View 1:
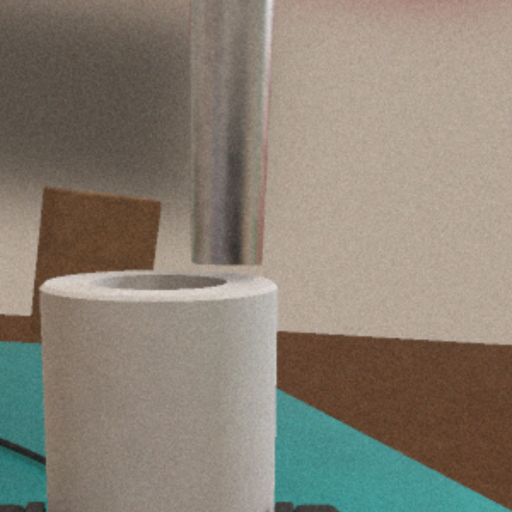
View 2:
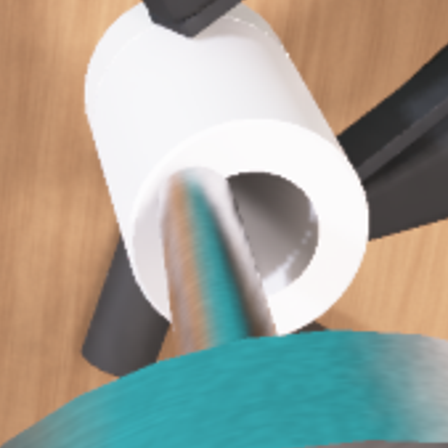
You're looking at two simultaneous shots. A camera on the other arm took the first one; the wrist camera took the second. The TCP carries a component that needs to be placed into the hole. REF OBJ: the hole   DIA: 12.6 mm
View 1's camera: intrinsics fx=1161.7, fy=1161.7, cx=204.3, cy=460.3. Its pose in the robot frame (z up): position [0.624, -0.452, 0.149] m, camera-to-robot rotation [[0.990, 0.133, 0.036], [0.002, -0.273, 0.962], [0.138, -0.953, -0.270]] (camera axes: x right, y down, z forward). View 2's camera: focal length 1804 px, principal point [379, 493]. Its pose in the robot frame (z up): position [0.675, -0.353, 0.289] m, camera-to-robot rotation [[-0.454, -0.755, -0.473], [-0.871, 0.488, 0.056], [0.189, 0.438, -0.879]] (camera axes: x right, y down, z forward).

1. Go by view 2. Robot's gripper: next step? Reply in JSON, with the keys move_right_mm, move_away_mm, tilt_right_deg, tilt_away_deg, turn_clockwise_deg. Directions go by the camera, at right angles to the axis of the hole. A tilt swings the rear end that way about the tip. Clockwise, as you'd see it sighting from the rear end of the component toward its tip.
{"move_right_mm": 3.3, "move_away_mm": 5.8, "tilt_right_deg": 4, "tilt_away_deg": 1, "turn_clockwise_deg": 0}
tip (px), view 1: [226, 263]
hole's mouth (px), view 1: [159, 281]
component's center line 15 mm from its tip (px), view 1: [230, 96]
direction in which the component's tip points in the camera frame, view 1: [-0.02, 0.98, 0.20]
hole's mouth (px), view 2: [250, 236]
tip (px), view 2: [195, 202]
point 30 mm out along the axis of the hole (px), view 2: [323, 407]
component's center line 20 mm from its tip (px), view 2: [220, 312]
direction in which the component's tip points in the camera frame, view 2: [-0.18, -0.56, 0.81]
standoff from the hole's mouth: 1.4 mm
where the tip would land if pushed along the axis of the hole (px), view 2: [193, 195]
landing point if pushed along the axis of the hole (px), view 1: [226, 279]
